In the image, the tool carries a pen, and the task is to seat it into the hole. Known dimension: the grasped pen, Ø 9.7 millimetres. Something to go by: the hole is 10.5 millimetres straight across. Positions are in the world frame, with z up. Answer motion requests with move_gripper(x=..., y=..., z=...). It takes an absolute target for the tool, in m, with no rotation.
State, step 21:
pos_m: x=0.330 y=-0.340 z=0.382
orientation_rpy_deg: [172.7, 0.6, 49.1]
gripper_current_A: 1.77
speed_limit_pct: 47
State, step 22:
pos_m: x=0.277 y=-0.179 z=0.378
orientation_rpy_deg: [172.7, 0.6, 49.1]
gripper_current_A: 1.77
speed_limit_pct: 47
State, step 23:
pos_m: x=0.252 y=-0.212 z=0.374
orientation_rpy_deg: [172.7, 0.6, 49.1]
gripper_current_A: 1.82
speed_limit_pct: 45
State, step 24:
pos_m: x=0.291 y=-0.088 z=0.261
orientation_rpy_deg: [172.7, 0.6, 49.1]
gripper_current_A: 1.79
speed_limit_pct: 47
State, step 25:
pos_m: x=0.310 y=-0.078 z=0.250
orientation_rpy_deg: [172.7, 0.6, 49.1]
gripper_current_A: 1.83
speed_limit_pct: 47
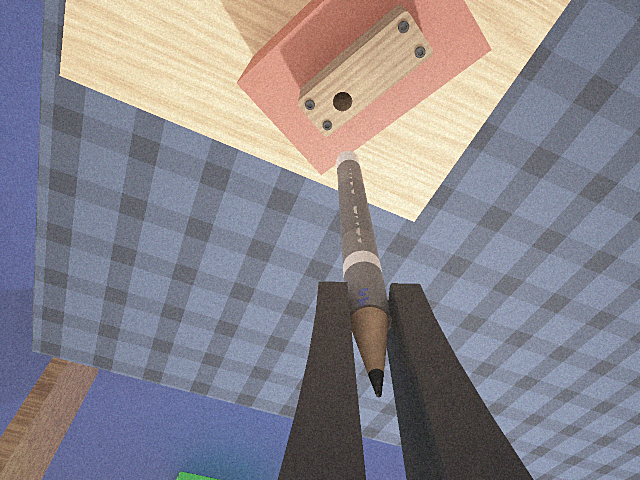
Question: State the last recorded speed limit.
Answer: 47%
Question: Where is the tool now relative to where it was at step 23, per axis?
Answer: x=0.058 y=0.134 z=-0.124
